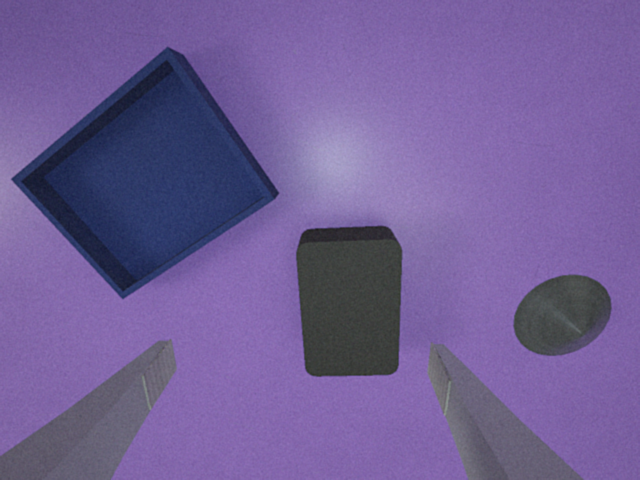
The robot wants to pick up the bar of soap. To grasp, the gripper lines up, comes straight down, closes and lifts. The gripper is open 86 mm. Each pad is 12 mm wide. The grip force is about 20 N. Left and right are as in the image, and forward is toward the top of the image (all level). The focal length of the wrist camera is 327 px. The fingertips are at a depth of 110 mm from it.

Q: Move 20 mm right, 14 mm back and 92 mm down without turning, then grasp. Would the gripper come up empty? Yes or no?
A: No

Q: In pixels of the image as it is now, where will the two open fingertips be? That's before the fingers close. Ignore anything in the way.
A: (276, 276) and (416, 277)

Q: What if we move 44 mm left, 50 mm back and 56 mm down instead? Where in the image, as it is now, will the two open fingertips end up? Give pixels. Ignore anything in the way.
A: (154, 362) and (308, 364)

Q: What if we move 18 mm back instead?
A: (181, 395) and (423, 399)

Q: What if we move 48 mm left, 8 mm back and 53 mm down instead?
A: (130, 296) and (299, 298)

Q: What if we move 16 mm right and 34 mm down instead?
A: (245, 304) and (443, 306)

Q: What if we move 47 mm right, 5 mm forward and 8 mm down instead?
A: (314, 329) and (560, 332)

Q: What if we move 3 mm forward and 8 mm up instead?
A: (161, 362) and (437, 366)

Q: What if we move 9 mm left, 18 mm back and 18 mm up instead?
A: (127, 439) and (409, 445)
